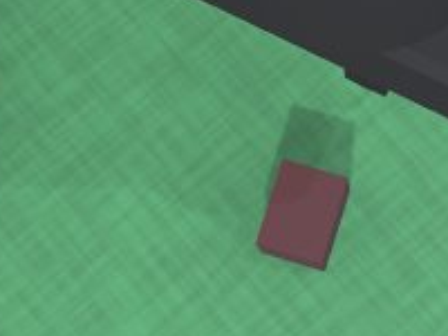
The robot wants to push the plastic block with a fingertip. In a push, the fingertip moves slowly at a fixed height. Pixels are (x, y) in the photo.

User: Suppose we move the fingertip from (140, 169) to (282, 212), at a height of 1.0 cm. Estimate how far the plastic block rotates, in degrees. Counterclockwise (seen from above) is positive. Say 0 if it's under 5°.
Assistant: 0
